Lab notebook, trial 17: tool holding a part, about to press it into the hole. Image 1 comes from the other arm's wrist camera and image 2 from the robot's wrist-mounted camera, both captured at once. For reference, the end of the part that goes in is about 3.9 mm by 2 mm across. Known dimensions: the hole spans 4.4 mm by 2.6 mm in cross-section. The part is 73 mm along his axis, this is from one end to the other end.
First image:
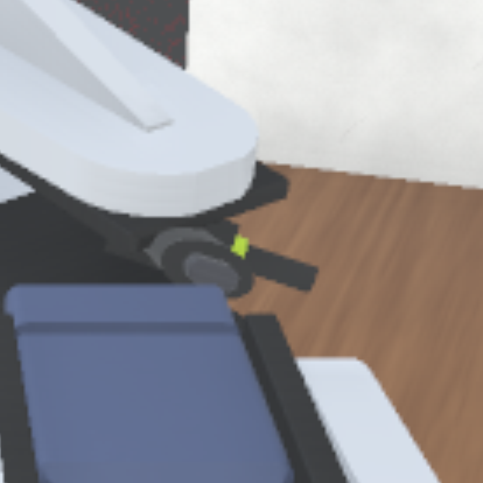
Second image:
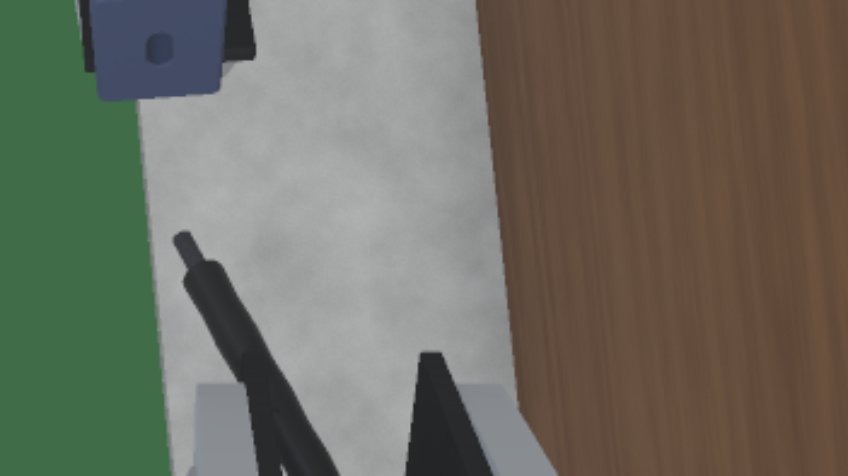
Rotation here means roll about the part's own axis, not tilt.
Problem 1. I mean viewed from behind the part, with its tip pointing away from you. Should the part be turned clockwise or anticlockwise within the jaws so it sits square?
Clockwise
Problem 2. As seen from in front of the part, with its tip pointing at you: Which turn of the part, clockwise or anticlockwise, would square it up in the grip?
Anticlockwise
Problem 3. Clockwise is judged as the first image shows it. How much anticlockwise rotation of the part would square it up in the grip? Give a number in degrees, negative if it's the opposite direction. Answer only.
16
